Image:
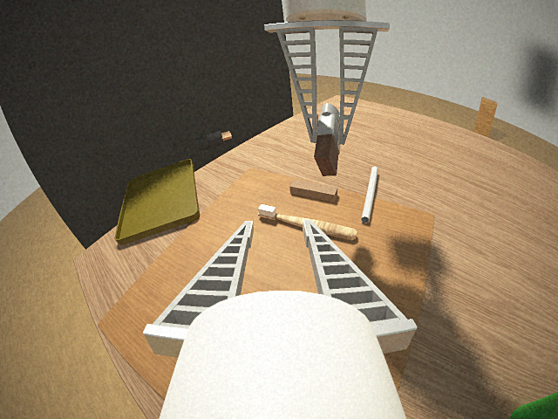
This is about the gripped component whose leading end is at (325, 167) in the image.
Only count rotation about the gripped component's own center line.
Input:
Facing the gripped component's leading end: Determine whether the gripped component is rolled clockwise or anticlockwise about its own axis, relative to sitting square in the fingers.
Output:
Anticlockwise

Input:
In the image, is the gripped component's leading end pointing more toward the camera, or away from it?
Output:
Toward

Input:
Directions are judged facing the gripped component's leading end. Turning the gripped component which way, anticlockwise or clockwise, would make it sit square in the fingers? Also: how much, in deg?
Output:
Clockwise, 11°
